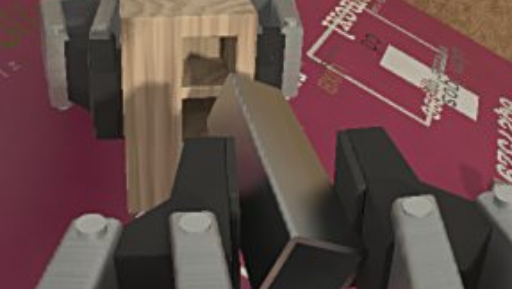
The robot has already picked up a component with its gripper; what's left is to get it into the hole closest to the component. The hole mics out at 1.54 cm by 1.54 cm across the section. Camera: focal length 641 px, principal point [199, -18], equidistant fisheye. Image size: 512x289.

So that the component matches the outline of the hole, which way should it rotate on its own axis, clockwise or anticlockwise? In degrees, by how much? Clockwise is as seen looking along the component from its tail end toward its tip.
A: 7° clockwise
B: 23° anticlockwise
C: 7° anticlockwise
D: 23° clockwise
B
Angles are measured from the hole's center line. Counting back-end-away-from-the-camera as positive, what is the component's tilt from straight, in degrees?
-3 degrees
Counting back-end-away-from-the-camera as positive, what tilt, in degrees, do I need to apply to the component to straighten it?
3 degrees
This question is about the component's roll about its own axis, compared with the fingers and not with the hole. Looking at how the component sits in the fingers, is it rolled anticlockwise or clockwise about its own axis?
clockwise
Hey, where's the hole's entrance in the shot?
[209, 62]
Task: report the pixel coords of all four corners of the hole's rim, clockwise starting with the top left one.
[182, 39], [237, 37], [235, 85], [182, 88]
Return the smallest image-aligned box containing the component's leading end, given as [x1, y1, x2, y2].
[205, 71, 283, 140]
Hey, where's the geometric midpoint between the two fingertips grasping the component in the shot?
[284, 184]
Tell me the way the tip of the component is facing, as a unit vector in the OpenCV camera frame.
[-0.11, -0.27, 0.96]
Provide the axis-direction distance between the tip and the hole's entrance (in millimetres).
26.6 mm
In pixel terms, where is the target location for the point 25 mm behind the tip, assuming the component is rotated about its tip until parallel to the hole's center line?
[266, 163]
